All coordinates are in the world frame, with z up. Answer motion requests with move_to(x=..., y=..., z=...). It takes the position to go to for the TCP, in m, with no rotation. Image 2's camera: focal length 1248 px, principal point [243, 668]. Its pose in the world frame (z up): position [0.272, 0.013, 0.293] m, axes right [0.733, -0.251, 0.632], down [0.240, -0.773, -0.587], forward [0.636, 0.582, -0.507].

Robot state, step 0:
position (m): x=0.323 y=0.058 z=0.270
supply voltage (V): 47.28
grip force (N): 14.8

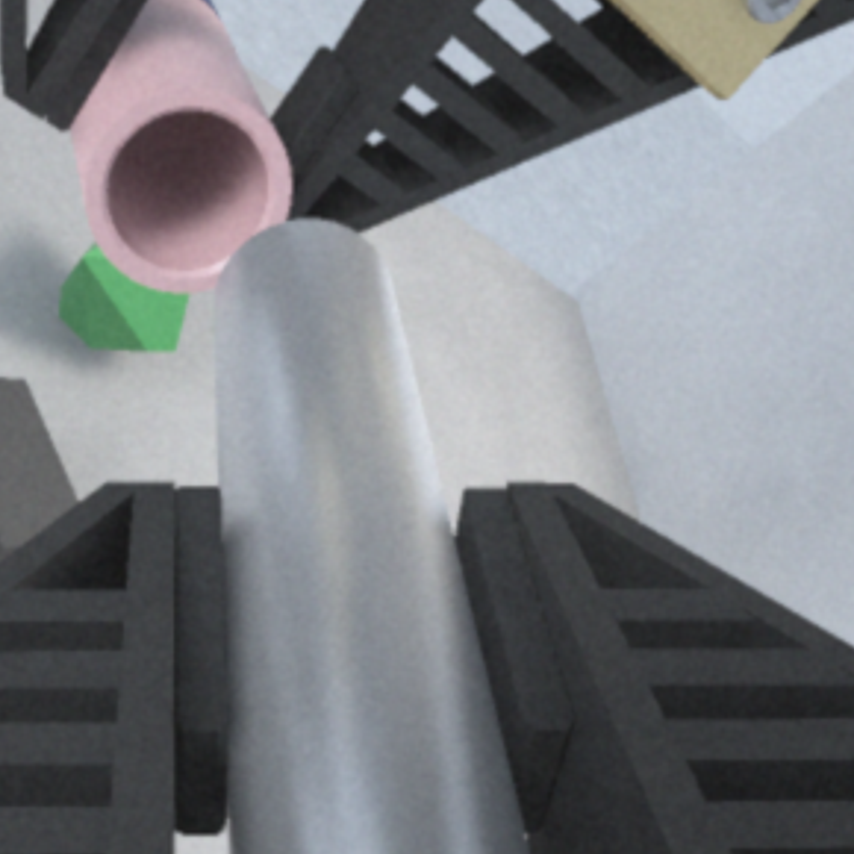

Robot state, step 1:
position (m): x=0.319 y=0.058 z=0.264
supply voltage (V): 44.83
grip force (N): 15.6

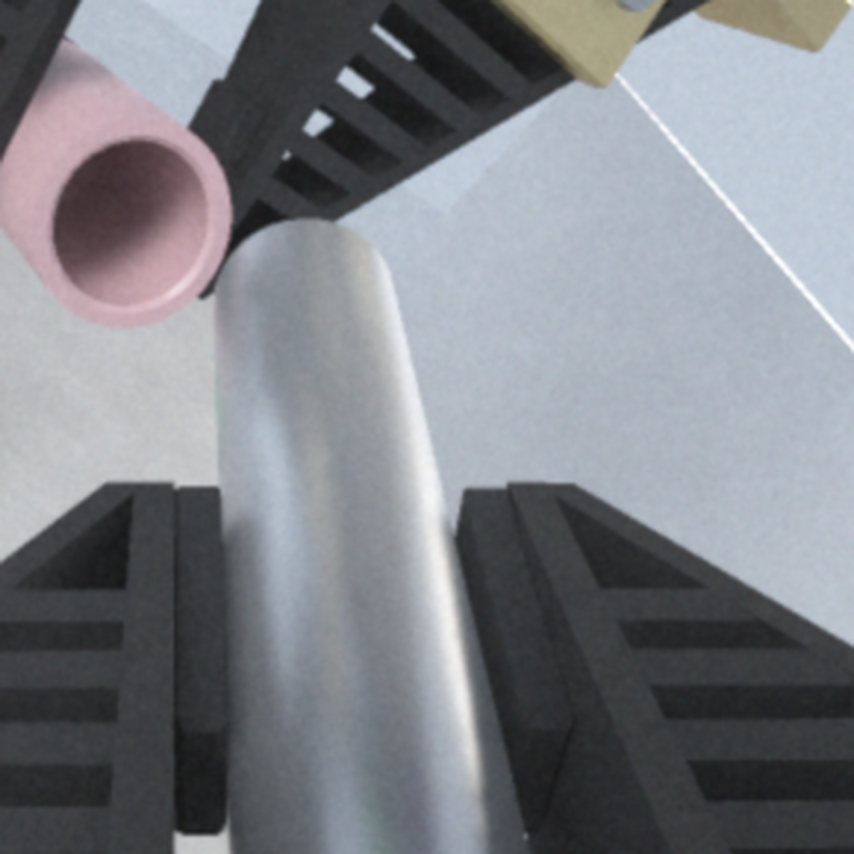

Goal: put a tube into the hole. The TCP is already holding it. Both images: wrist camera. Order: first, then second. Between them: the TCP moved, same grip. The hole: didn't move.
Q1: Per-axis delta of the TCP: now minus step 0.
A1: x=-0.004 y=0.000 z=-0.006
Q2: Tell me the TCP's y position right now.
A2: 0.058
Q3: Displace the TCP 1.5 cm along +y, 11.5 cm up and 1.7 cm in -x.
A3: move_to(x=0.302, y=0.073, z=0.379)
